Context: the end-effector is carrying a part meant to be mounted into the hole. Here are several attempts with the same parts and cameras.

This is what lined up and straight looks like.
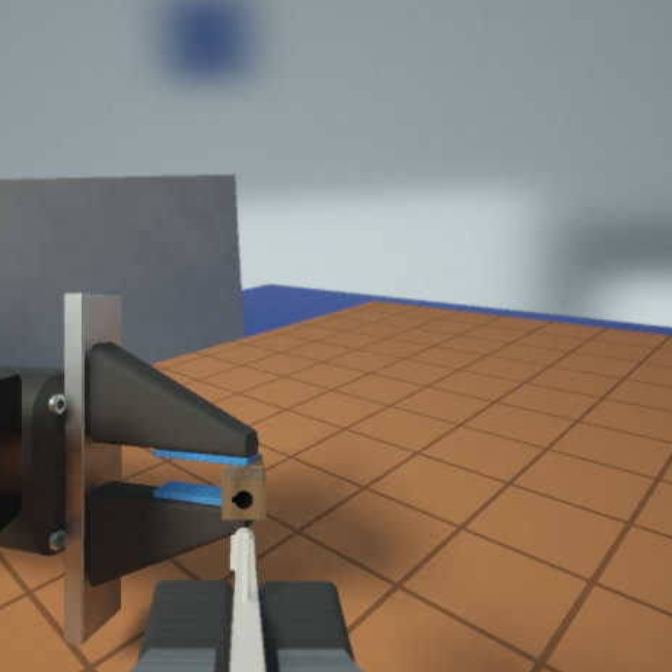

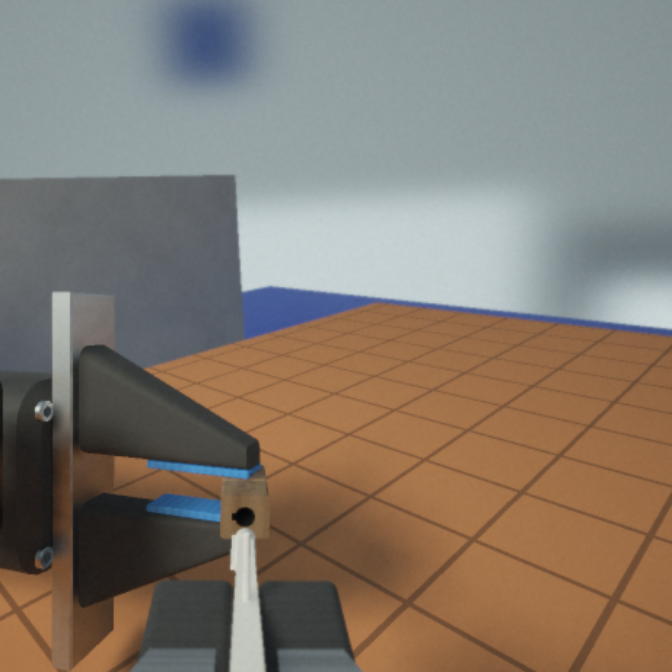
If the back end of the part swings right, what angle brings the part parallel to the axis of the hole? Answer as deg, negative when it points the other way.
0
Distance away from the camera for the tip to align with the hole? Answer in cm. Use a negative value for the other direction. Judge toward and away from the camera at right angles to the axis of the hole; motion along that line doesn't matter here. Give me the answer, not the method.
-0.01
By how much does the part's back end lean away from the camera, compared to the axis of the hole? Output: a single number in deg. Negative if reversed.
0
